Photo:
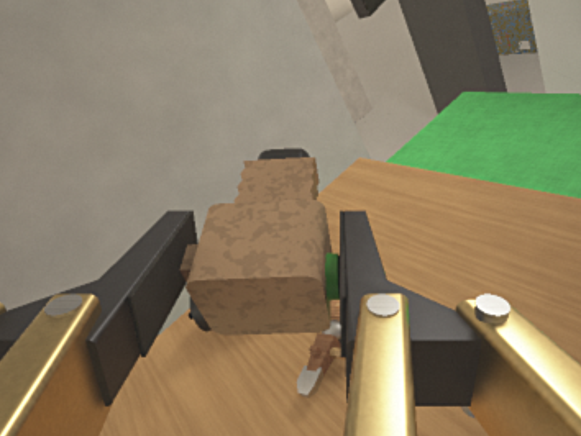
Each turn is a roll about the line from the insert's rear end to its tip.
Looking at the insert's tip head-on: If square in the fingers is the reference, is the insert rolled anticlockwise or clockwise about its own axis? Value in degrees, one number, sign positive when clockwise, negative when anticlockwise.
5

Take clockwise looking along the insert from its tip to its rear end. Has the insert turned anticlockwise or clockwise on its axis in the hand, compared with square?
clockwise
